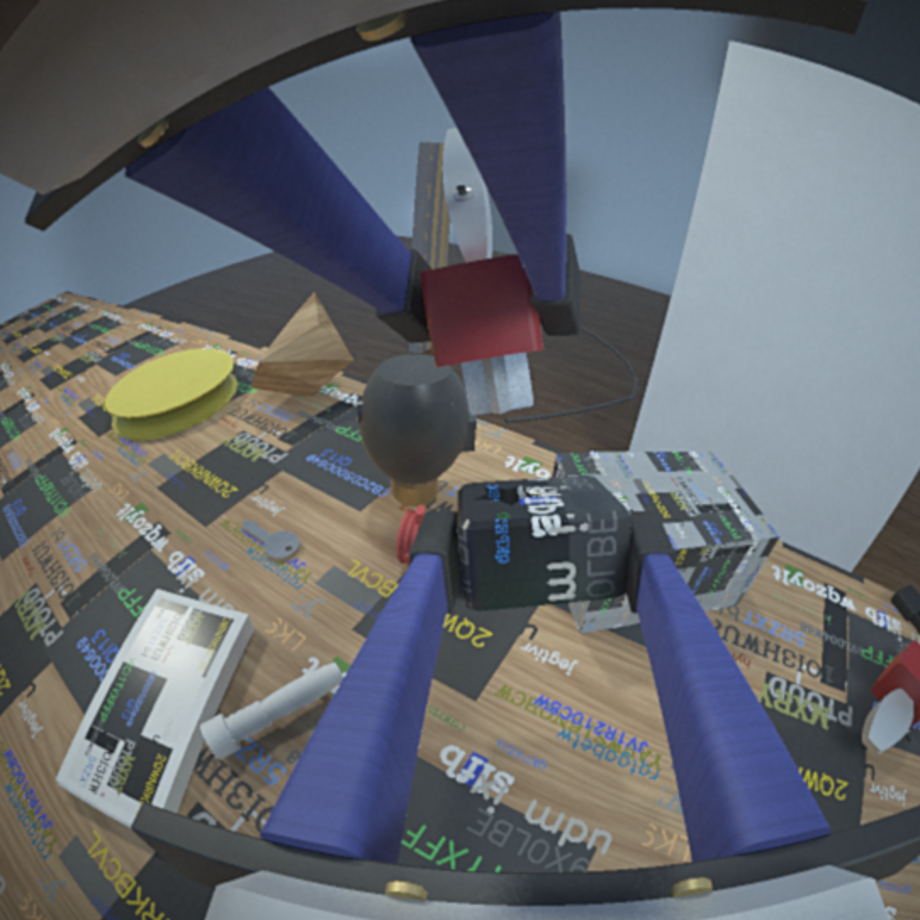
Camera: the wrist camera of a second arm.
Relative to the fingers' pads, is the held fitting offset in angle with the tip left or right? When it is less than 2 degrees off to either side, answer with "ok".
Right

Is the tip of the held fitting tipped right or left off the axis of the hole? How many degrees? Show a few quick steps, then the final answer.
Tip at (502, 409)
50 mm back along its center line: (474, 236)
If it were straight, that would be at (497, 234)
The difference has a component of 23.0 px left
At about 3.65 px/mm, that's 23.0 / 3.65 = 6.3 mm
Its tail end leans asin(6.3 / 50) = 7° that way, so its tip points right
So: Right, 7 degrees

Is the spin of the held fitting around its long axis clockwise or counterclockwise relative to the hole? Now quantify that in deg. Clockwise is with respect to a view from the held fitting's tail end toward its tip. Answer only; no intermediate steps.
Clockwise, 9 degrees
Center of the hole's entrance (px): (507, 493)
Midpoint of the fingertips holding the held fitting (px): (492, 306)
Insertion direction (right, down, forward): [0.02, 0.94, 0.34]
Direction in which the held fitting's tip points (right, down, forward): [0.15, 0.93, 0.35]
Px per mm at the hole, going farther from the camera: 1.0
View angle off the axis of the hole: 73 degrees
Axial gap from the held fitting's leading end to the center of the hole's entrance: 23.5 mm
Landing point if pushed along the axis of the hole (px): (505, 488)
